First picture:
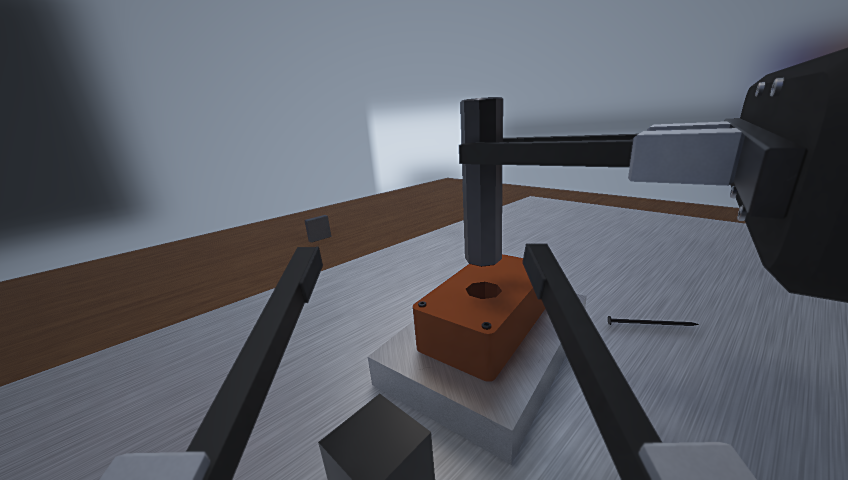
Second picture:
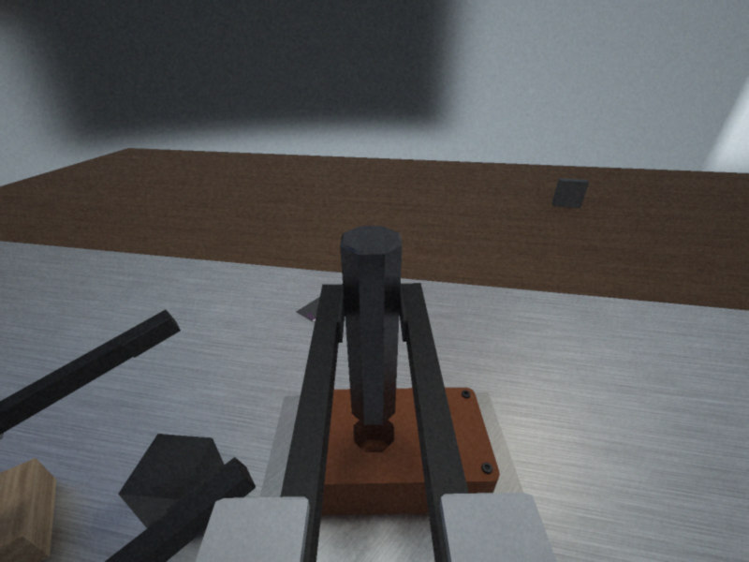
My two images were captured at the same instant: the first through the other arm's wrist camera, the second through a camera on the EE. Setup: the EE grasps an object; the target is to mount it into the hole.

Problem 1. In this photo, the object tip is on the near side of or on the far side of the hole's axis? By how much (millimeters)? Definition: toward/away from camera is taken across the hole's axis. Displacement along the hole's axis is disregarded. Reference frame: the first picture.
0 mm

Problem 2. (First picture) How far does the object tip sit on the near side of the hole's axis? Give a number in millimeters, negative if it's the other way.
0

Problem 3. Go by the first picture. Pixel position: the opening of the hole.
(483, 289)

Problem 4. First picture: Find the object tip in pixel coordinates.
(483, 259)

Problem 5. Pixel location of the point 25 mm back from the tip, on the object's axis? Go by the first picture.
(482, 219)

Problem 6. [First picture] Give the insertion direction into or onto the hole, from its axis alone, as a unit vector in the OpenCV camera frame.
[0.07, 0.94, 0.35]

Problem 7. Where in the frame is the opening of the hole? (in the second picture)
(373, 432)

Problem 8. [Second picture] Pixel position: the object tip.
(373, 406)

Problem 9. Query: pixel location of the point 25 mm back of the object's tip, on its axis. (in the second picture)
(372, 370)

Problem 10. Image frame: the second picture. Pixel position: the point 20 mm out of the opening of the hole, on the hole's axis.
(373, 407)

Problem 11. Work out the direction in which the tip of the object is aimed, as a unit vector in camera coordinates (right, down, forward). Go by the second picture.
[0.01, 0.83, 0.55]

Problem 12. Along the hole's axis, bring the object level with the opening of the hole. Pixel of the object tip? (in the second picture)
(373, 432)

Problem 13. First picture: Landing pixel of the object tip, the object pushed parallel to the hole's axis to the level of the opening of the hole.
(483, 289)

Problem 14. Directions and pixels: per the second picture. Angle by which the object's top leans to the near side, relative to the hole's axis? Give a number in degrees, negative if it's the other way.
0
